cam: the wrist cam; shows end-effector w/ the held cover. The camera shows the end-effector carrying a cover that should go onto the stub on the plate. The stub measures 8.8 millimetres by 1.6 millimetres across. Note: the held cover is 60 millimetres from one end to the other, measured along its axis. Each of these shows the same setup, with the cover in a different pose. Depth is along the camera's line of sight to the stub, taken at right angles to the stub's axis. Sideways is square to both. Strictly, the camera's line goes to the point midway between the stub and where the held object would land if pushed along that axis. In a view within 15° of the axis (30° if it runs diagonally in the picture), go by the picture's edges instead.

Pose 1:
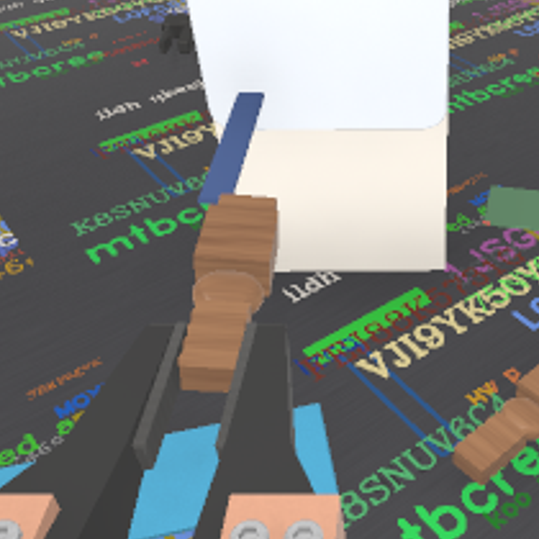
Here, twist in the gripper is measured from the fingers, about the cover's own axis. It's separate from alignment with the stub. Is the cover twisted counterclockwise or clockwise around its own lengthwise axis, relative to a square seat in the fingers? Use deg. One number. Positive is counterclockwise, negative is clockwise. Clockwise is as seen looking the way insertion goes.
-8
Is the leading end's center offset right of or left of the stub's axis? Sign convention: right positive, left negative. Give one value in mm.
8.6
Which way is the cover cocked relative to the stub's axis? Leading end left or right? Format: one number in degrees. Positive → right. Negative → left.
-2
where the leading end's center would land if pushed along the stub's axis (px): (249, 204)
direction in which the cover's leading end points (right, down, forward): [-0.04, -0.65, 0.76]

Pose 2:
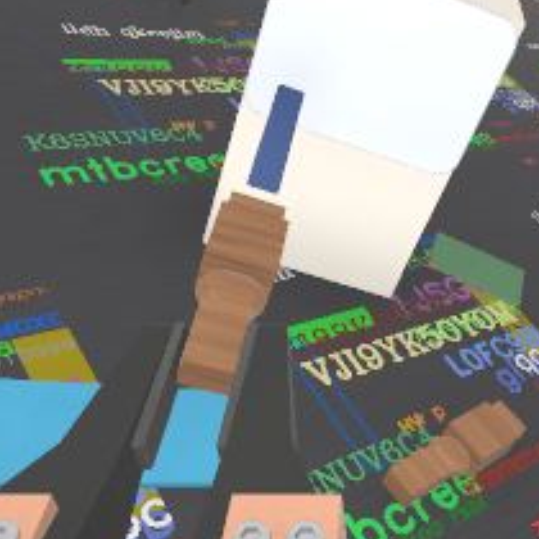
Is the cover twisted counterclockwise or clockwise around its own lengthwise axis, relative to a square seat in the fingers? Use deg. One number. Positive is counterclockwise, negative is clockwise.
-22
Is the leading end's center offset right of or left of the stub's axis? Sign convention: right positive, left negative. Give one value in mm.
0.0
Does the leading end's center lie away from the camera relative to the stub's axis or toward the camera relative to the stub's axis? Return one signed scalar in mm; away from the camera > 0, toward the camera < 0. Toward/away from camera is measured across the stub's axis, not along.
0.2
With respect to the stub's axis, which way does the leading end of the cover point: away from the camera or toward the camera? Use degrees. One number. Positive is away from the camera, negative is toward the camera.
0
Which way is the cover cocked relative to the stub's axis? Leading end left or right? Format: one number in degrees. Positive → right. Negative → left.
0
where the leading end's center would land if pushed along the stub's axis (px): (262, 188)
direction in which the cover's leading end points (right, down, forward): [-0.01, -0.64, 0.77]
